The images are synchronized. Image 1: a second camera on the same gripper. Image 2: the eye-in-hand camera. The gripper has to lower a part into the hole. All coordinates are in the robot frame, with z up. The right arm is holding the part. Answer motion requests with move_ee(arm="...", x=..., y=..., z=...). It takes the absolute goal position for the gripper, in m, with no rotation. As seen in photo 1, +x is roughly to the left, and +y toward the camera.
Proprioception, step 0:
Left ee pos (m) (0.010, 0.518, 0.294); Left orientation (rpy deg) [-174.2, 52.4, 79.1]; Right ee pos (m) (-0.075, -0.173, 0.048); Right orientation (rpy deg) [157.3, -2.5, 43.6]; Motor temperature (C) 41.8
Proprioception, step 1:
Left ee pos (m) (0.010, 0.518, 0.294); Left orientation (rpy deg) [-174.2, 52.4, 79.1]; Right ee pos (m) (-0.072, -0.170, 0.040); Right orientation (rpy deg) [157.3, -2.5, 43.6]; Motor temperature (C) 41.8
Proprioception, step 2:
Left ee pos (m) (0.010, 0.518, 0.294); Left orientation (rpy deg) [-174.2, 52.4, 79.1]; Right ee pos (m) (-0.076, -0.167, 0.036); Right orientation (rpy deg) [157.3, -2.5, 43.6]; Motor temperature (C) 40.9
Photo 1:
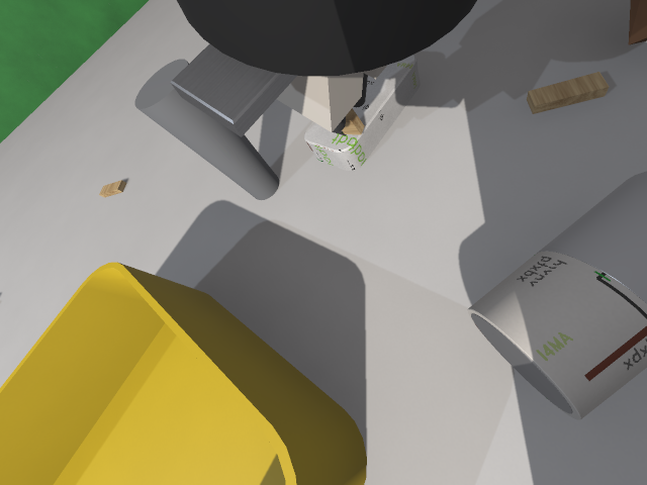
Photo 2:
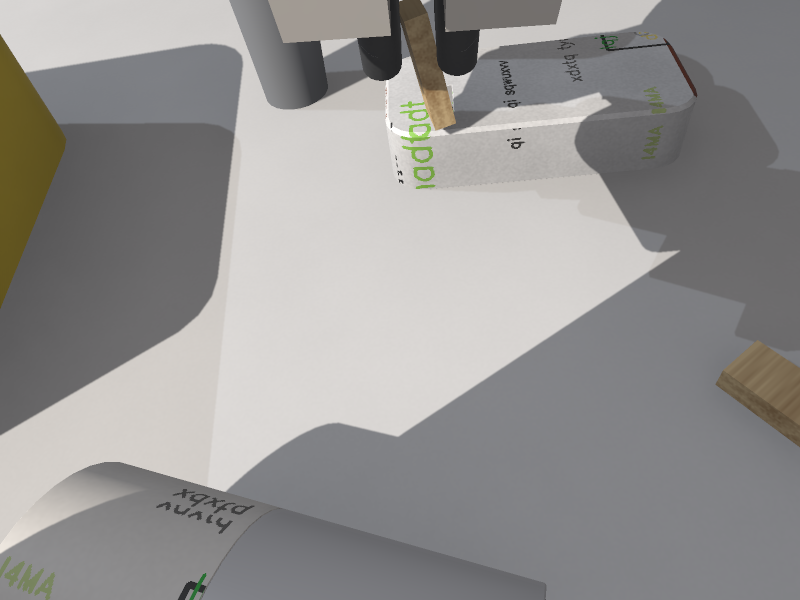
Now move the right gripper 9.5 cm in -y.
move_ee(arm="right", x=-0.076, y=-0.262, z=0.036)
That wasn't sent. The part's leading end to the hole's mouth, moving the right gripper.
move_ee(arm="right", x=-0.069, y=-0.175, z=0.034)
